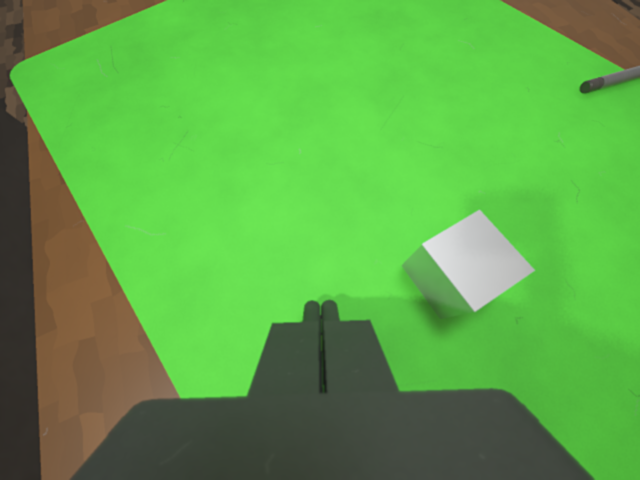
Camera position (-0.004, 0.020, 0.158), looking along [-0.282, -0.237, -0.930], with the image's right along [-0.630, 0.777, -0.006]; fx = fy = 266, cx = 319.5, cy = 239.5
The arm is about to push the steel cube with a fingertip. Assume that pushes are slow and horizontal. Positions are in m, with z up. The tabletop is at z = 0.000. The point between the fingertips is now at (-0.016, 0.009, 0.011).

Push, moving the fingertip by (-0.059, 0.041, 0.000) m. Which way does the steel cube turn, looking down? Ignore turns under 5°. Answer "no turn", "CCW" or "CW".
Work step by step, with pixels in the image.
The push goes from (320, 313) to (442, 275).
In the image, it goes mostly right.
The center of mass is at (458, 267). Projected to the push's height, it's at (452, 271).
The push's line passes through the center of mass.
Pushing right, through the center of mass, slides it with almost no turn.
Answer: no turn

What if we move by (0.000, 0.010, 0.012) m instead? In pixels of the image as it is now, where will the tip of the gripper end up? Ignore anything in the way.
(336, 323)

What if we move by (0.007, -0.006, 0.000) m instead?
(303, 315)

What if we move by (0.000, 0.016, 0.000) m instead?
(345, 333)

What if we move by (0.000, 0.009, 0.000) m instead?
(333, 324)

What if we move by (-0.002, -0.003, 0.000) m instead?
(318, 306)
